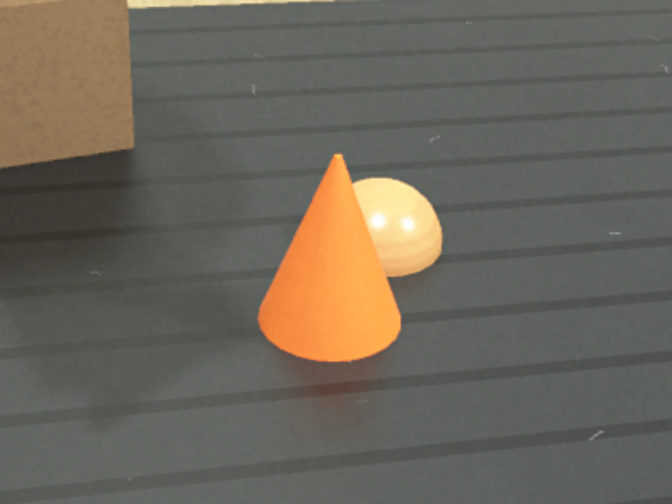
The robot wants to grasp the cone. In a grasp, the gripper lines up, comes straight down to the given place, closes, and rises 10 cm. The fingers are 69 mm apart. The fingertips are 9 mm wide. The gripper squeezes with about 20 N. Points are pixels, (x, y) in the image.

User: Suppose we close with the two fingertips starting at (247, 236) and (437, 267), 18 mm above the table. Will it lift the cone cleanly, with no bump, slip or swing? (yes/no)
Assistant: no
